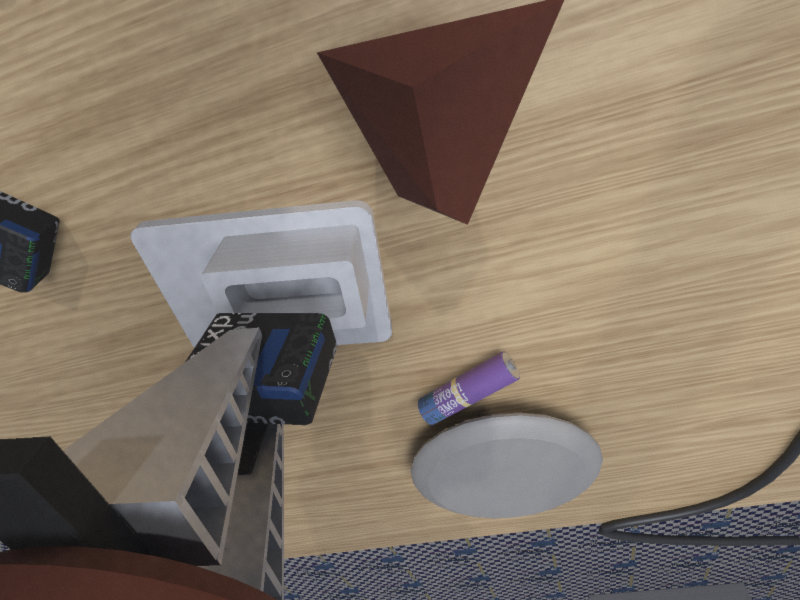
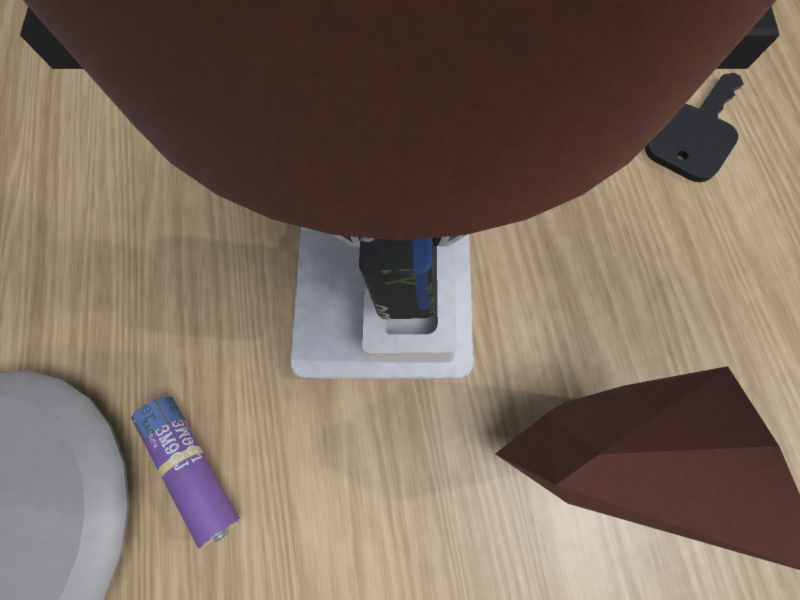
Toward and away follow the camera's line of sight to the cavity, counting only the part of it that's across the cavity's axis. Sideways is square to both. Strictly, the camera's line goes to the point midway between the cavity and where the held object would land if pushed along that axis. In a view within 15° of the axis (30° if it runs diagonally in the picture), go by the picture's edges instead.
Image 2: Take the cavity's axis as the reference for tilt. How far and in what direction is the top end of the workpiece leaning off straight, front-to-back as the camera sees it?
7° away from the camera
